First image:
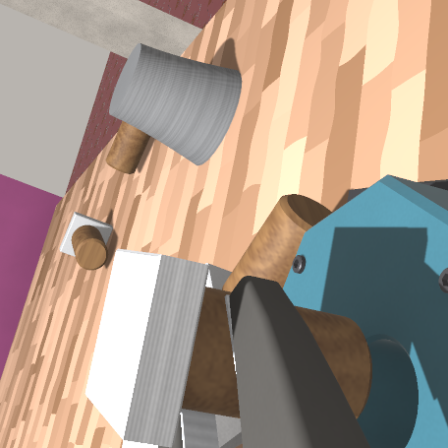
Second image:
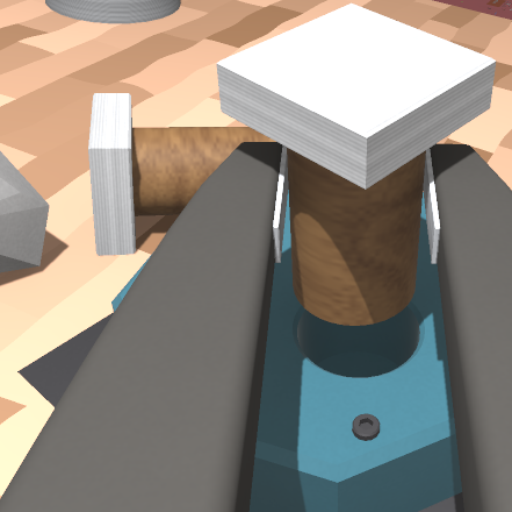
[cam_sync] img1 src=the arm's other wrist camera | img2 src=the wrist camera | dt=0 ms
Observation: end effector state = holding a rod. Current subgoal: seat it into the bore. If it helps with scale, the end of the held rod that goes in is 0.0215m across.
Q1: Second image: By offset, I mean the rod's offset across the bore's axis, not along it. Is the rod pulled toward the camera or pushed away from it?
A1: pushed

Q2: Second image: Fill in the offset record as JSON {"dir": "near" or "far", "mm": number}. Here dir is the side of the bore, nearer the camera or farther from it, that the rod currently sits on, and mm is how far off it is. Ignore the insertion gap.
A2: {"dir": "far", "mm": 4.2}

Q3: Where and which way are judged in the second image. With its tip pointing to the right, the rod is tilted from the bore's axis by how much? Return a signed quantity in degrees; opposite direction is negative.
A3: 0
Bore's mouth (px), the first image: [375, 397]
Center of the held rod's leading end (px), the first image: [342, 375]
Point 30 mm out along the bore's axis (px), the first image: [227, 370]
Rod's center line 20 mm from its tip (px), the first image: [246, 356]
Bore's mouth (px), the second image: [358, 326]
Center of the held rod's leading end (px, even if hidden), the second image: [354, 288]
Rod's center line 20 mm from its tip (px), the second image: [355, 196]
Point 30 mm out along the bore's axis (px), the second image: [361, 189]
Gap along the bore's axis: 0.53 cm
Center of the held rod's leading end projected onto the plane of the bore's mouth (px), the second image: [353, 309]
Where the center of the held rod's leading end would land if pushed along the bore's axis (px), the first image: [367, 379]

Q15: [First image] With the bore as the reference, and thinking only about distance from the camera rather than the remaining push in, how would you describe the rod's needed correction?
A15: Closer to the camera

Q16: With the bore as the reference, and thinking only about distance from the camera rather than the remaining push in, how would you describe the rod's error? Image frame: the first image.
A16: Further from the camera than the target
